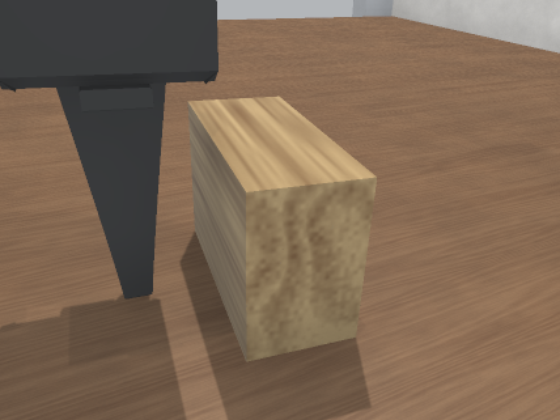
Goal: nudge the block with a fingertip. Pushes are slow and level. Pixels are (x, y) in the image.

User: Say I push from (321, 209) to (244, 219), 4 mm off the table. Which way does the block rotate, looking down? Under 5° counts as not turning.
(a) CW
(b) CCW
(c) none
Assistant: b
